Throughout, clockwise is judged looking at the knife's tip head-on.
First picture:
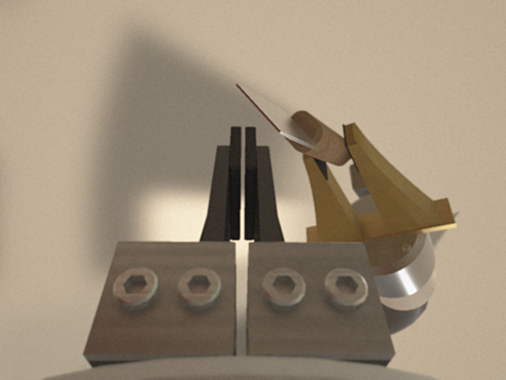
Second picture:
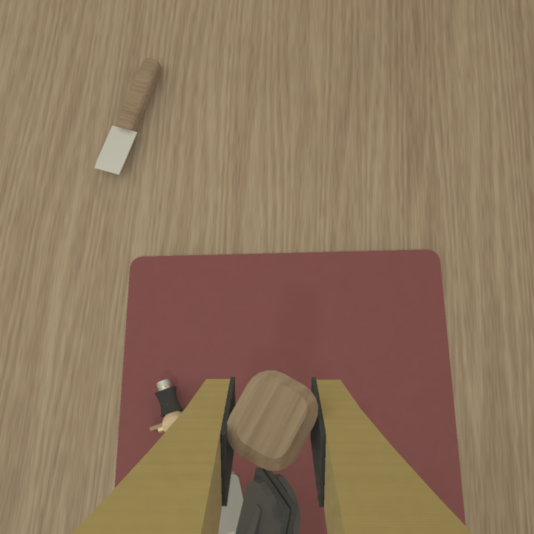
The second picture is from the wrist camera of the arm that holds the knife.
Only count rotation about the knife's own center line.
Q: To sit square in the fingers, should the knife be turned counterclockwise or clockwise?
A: Clockwise
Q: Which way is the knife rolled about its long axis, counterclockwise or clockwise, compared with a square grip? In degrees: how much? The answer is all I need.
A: Counterclockwise, 29°
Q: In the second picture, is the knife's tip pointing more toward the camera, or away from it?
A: Away
